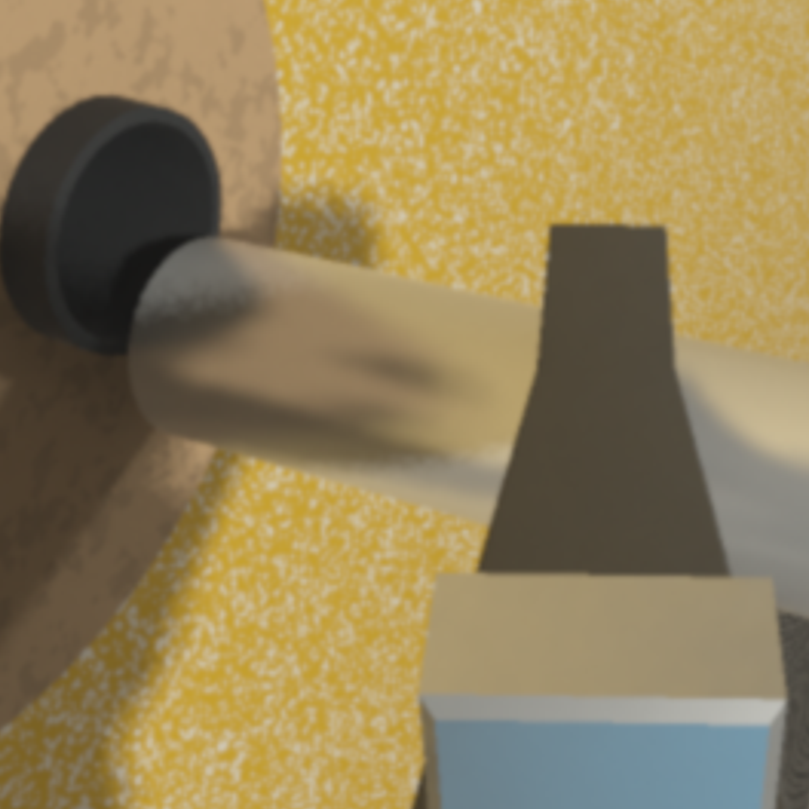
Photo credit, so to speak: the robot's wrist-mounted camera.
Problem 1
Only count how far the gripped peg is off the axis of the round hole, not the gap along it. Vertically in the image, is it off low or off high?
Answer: Low
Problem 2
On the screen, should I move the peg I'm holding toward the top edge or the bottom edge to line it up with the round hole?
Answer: top
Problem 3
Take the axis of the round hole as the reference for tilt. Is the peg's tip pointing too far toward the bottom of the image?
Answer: Yes
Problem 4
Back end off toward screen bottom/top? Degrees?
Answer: Toward screen top, 3.3°
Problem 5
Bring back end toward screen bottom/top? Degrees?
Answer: Toward screen bottom, 3.3°
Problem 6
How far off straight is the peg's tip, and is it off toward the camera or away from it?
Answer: 3.0°, away from the camera
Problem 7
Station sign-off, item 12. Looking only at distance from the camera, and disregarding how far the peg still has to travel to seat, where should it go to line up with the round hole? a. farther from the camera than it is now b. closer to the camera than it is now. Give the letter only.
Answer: b
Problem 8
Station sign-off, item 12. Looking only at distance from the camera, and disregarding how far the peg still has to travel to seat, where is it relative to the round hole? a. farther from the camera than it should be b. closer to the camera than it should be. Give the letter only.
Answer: a
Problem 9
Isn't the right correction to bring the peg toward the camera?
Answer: Yes
